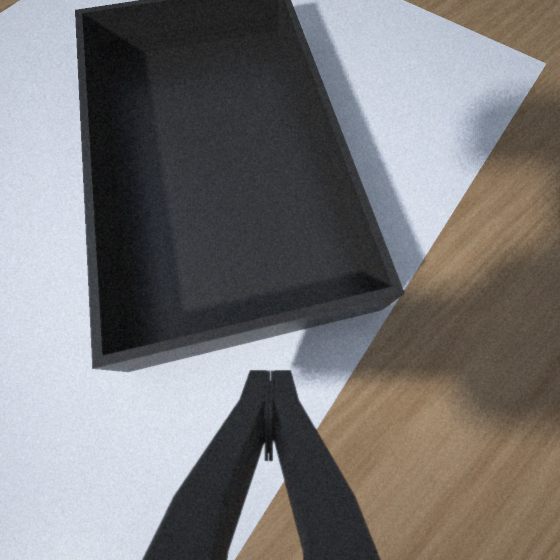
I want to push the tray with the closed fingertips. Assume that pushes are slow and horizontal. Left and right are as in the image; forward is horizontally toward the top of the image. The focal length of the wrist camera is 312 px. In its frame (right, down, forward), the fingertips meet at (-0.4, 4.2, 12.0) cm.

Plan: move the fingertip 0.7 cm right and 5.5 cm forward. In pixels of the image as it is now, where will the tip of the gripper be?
(288, 257)

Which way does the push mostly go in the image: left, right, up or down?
up

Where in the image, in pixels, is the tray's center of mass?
(218, 156)

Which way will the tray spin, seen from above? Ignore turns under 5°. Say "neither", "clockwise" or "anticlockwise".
anticlockwise

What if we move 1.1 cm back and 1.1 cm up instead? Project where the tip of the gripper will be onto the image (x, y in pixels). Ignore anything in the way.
(269, 423)

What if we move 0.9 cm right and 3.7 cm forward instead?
(292, 296)

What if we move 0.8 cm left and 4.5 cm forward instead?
(252, 278)

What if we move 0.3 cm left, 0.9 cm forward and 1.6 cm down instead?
(265, 367)

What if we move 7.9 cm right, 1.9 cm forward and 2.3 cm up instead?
(506, 330)
